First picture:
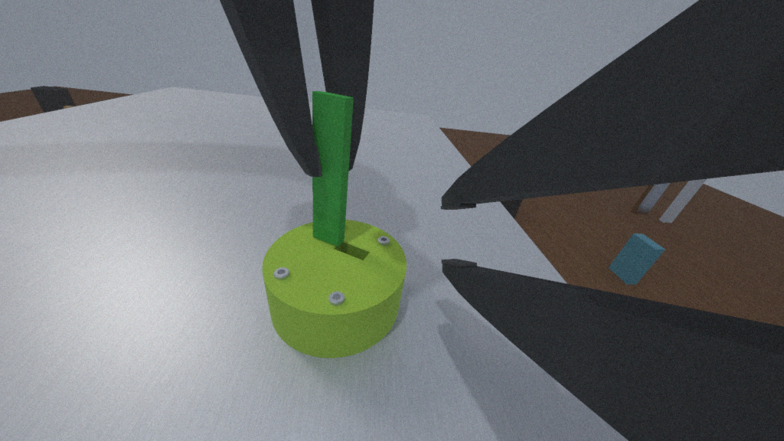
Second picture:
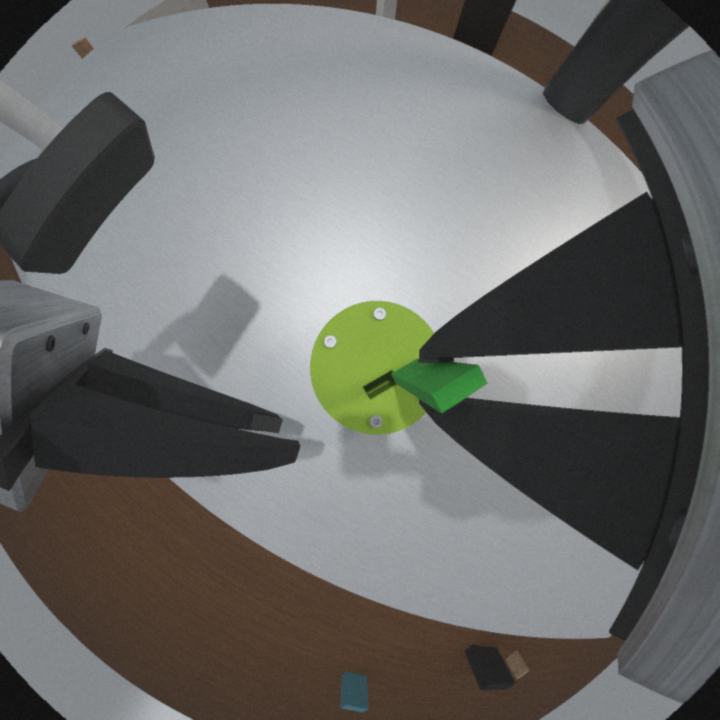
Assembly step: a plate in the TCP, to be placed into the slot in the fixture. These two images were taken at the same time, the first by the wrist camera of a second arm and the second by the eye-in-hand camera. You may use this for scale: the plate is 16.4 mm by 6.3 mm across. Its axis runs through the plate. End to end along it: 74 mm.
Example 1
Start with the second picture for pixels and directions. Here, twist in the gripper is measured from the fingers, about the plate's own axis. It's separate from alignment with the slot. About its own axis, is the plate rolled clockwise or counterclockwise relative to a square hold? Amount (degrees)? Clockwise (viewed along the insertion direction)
counterclockwise, 30 degrees

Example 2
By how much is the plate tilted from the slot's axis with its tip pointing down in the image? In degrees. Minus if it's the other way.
-3

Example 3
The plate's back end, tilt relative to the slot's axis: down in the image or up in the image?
down

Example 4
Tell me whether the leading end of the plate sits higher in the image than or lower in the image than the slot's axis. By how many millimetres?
higher, 7.2 mm

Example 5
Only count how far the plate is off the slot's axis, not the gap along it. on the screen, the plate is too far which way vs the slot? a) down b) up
b

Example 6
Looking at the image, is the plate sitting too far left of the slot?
No

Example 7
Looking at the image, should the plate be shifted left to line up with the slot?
Yes

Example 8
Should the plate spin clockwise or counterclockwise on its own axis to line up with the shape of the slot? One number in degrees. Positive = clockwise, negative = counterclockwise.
0

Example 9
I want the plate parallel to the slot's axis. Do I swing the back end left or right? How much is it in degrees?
left, 2 degrees

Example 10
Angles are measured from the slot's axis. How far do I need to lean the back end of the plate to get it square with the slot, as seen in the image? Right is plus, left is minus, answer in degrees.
-2°
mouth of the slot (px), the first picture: (352, 249)
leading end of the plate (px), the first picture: (328, 239)
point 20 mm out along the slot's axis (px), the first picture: (353, 218)
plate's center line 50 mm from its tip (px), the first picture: (331, 150)
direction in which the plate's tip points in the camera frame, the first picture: [-0.14, 0.86, 0.48]
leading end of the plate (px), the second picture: (406, 371)
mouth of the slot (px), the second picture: (381, 384)
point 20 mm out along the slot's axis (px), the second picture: (384, 387)
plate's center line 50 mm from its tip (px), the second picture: (435, 380)
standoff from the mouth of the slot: 0.4 mm
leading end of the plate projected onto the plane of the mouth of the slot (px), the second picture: (406, 371)
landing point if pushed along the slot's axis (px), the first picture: (328, 239)
